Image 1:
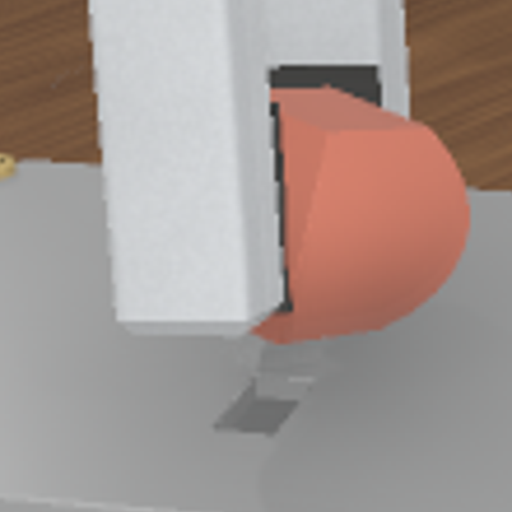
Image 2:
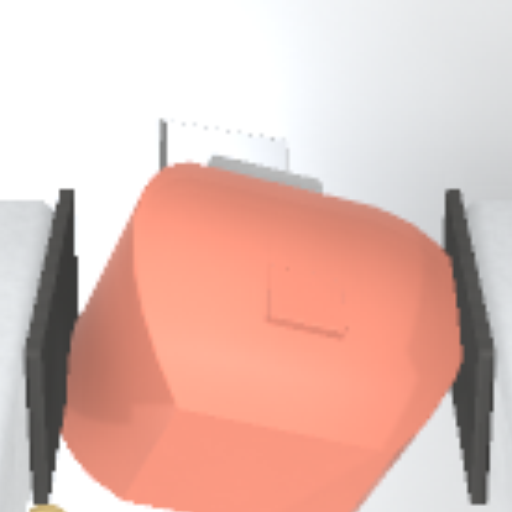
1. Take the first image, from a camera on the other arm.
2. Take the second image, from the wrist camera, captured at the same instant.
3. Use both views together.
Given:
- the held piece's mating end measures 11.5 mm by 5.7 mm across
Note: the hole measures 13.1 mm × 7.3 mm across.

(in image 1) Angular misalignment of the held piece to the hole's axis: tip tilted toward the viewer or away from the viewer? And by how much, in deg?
Toward, 7°
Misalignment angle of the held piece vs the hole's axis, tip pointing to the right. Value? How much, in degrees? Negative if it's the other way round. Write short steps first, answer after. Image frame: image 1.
Tip at (269, 360)
30 mm back along its center line: (329, 109)
If it were straight, that would be at (244, 113)
The difference has a component of 85.0 px to the right
At about 9.18 px/mm, that's 85.0 / 9.18 = 9.3 mm
Its tail end leans asin(9.3 / 30) = 18° that way, so its tip points to the left
Final answer: -18
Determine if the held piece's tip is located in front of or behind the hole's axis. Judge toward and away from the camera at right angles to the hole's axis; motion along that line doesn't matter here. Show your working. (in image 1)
Image 1: tip at (269, 360), hole at (263, 404)
Image 2: tip at (256, 183), hole at (222, 161)
Let g be the gap along the axis, d the offset away from image 1's camera, and s the offset to the right in image 1
s ≈ 1.2 mm
In image 1 it looks 4.9 mm out along the axis: 0.89 g + 0.45 d = 4.9
In image 2 it looks 0.6 mm out along the axis: 0.63 g - 0.51 d + 0.59 s = 0.6
Solving: g = 3.3 mm, d = 4.3 mm
Final answer: Behind
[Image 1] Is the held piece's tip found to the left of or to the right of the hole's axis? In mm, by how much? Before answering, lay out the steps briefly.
Tip at (269, 360), hole at (263, 404)
Gap along the axis ≈ 3.3 mm
Pushed straight in, it lands at (272, 386)
Its miss has a component of 10.6 px to the right
Scale that way ≈ 8.87 px/mm
Offset = 10.6 / 8.87 = 1.2 mm
Final answer: Right, 1.2 mm
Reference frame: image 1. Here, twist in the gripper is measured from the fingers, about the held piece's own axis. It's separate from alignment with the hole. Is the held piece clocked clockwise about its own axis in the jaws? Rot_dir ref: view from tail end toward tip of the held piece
Yes
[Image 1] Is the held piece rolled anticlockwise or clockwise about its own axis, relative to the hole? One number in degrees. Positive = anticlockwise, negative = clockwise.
-20
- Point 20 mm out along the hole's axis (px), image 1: (246, 242)
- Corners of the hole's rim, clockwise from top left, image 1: (254, 376), (313, 381), (273, 433), (212, 428)
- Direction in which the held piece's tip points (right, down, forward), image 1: [-0.25, 0.93, 0.27]
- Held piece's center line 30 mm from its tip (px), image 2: (256, 477)
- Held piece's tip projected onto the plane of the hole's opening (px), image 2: (264, 163)
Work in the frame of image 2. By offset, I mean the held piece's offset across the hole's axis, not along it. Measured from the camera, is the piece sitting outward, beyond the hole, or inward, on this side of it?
Inward
